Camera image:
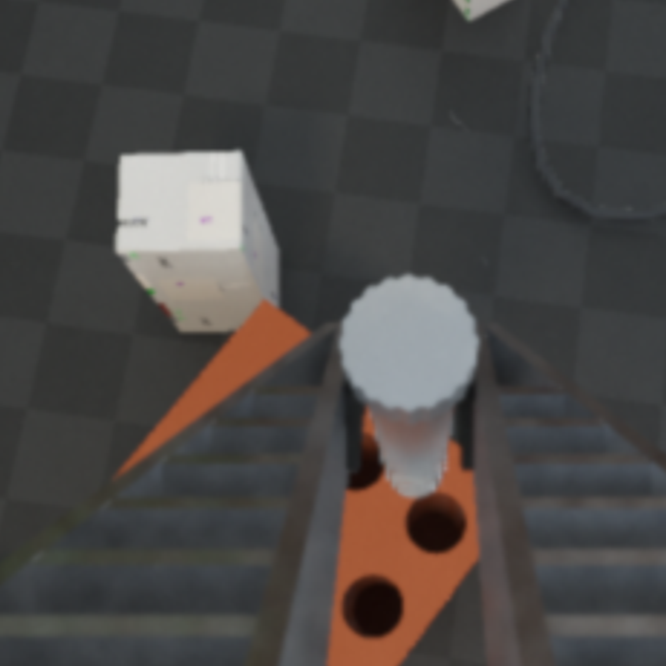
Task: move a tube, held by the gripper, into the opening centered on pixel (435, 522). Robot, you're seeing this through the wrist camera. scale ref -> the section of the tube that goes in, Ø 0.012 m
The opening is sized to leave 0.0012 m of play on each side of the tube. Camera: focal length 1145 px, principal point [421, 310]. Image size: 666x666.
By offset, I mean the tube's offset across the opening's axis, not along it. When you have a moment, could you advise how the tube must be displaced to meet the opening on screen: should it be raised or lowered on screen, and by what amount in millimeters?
Lowered, 7 mm
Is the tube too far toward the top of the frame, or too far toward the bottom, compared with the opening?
Too far toward the top
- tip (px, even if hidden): [414, 467]
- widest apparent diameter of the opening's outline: 63 px
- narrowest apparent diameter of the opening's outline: 61 px
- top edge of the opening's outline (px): [435, 491]
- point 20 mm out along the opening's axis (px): [437, 514]
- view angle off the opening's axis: 5°
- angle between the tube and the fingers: 34°
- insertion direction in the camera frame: [0.00, 0.27, 0.96]
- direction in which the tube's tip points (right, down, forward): [0.00, 0.26, 0.97]
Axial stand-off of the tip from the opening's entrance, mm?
Can't tell exactly from nearly end-on: roughly 27 to 55 mm. A side view would settle it.
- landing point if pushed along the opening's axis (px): [415, 491]
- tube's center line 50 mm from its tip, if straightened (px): [413, 425]
